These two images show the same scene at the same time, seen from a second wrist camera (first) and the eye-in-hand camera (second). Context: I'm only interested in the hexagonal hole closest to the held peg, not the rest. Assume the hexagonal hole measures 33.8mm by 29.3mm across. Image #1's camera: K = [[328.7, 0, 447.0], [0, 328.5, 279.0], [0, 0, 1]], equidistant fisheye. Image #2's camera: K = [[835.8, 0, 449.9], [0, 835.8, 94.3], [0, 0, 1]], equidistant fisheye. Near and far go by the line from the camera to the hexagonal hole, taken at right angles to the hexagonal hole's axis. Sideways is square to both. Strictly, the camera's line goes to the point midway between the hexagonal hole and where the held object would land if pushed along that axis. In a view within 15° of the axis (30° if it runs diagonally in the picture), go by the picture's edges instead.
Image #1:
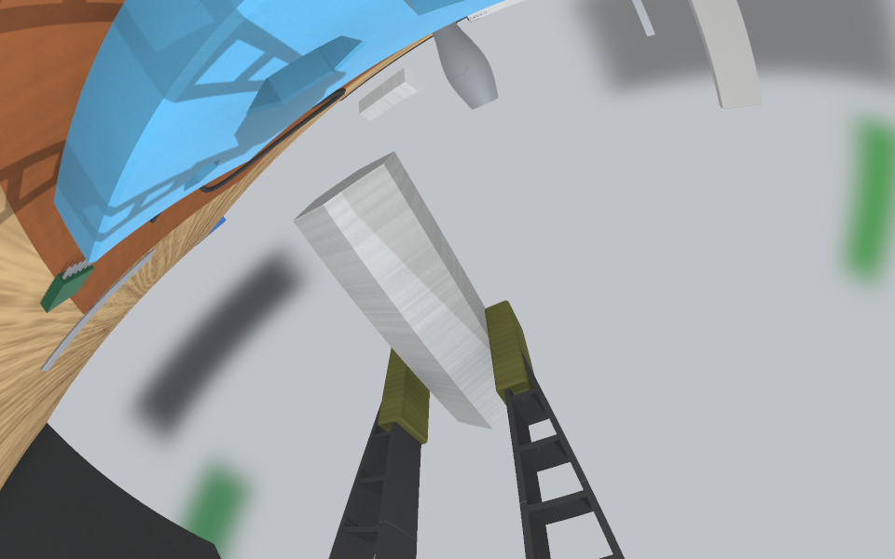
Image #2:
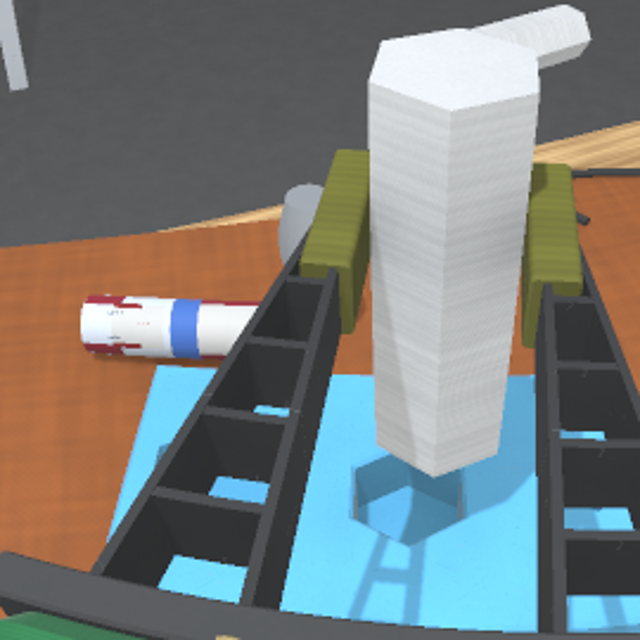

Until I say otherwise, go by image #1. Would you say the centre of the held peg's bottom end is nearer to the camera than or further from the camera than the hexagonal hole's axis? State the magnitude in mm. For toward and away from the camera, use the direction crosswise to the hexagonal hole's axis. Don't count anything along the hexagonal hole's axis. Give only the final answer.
Further, 3 mm
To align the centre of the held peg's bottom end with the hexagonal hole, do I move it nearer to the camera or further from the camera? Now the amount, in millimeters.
Nearer, 3 mm
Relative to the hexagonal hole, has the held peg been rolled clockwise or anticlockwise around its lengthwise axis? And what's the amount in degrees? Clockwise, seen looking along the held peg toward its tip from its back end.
Clockwise, 6°
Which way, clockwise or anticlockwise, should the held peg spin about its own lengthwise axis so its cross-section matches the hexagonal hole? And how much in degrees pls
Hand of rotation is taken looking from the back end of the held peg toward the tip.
Anticlockwise, 6°
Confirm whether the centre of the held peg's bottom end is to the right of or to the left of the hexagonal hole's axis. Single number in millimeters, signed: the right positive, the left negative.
-7
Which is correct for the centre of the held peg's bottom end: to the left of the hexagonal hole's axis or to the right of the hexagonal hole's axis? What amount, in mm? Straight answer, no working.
Left, 7 mm
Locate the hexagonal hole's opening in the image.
(306, 74)
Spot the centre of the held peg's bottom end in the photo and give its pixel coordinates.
(343, 183)
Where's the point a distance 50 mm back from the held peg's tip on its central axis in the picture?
(433, 317)
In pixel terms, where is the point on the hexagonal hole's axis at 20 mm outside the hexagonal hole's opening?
(345, 137)
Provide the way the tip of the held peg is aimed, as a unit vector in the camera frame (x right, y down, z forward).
[-0.46, -0.75, -0.47]
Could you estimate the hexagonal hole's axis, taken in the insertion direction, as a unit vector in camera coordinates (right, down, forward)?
[-0.46, -0.75, -0.47]
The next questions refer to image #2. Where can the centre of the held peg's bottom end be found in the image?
(439, 423)
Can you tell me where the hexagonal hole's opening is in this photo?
(408, 492)
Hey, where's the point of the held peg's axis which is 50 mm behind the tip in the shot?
(446, 270)
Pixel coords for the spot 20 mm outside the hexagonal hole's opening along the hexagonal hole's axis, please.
(408, 448)
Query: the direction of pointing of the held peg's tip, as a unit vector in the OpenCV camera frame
[-0.04, 0.88, 0.47]
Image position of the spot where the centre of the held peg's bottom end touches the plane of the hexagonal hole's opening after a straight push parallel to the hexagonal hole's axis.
(435, 492)
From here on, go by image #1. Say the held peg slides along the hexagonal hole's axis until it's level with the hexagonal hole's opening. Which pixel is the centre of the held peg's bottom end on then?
(285, 91)
